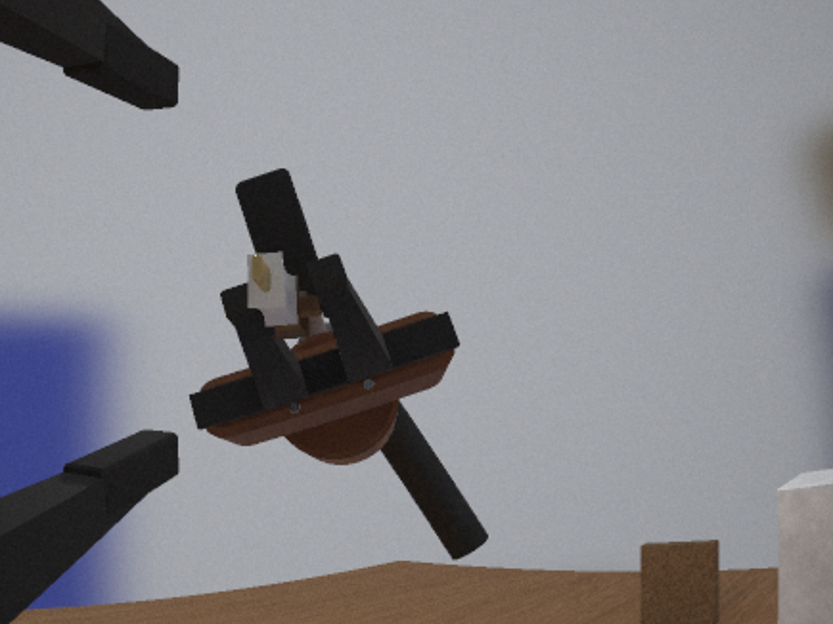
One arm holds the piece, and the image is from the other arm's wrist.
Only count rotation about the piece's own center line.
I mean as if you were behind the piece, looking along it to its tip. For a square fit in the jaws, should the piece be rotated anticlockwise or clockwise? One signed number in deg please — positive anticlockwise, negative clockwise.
-15
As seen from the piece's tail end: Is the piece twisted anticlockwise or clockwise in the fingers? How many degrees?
Anticlockwise, 15°
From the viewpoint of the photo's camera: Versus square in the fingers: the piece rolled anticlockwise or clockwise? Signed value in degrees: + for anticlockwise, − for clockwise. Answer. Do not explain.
-15
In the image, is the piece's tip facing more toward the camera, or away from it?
Toward
